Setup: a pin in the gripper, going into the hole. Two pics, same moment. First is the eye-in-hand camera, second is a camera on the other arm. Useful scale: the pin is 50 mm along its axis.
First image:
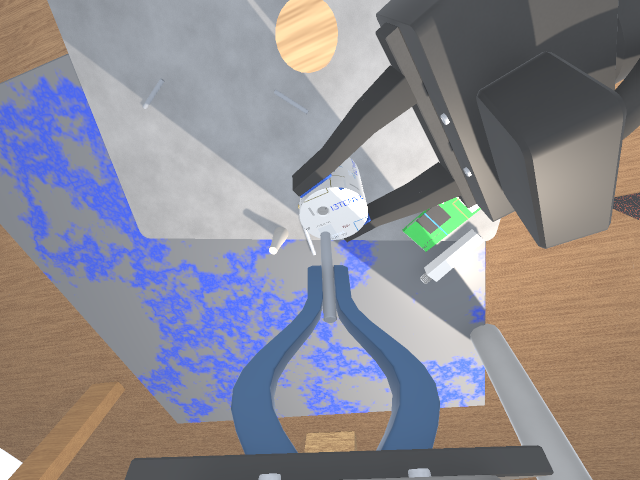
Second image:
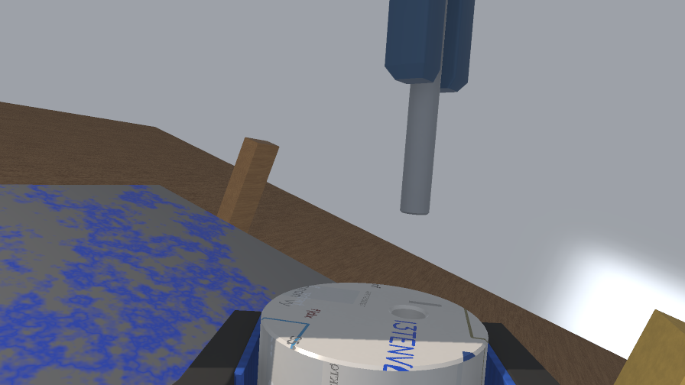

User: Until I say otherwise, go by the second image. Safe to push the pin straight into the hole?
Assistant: Yes. It's lined up and straight, so push it straight in.
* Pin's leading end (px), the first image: (325, 234)
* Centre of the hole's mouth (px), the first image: (323, 211)
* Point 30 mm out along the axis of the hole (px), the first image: (325, 249)
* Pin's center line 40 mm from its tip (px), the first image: (329, 299)
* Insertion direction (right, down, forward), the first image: [-0.03, -0.72, 0.70]
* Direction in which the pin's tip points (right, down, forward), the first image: [-0.03, -0.71, 0.70]
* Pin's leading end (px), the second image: (414, 213)
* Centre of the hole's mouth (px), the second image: (408, 311)
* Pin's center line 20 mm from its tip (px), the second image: (423, 105)
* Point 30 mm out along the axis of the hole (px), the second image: (421, 155)
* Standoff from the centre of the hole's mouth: 19 mm
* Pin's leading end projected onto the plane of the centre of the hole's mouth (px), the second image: (406, 312)
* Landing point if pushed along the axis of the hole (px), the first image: (323, 211)
